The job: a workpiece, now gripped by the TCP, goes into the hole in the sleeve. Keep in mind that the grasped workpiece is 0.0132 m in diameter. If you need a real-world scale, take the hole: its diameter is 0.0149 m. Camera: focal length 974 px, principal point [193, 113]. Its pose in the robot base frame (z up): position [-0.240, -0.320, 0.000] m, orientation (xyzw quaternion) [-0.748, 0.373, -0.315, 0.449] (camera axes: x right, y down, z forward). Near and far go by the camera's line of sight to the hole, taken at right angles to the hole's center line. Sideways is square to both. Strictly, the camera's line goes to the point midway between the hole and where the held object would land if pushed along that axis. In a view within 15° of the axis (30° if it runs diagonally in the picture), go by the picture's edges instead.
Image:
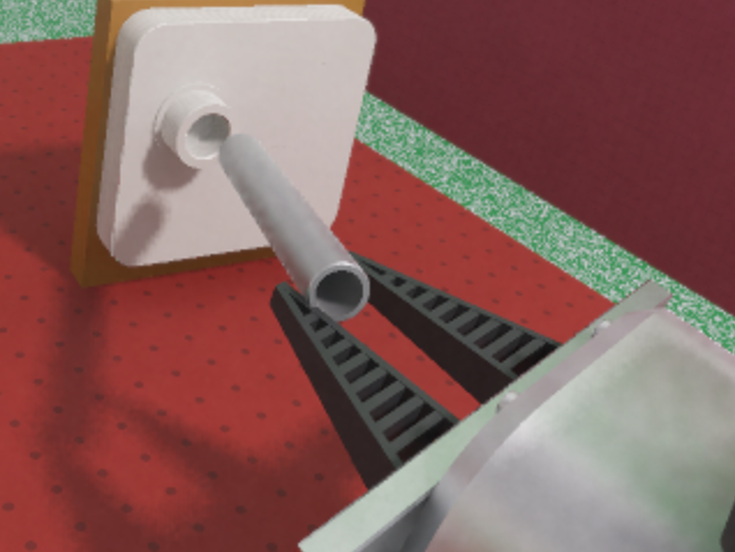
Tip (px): [240, 155]
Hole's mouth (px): [208, 136]
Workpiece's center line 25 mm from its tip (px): [260, 183]
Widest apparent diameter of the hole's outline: 48 px
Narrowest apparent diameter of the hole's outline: 37 px
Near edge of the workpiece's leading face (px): [225, 140]
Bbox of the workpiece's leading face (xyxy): [218, 133, 262, 176]
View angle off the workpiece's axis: 22°
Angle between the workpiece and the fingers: 39°
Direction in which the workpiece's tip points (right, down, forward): [-0.17, -0.26, 0.95]
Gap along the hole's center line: 19.3 mm
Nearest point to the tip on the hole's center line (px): [238, 165]
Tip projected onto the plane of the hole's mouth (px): [210, 126]
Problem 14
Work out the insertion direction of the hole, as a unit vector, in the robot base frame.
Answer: [0.52, 0.85, 0.00]
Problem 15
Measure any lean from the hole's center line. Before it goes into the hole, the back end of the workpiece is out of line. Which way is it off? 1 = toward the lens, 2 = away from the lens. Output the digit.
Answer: 1
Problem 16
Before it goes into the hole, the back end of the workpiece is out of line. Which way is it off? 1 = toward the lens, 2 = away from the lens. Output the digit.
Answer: 1
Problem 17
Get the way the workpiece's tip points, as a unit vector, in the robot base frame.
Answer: [0.75, 0.64, -0.17]
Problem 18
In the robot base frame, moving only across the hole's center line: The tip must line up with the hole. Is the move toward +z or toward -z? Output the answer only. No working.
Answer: -z
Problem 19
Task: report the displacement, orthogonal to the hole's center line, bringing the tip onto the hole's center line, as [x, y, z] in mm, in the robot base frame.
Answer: [0.0, 0.0, -3.3]
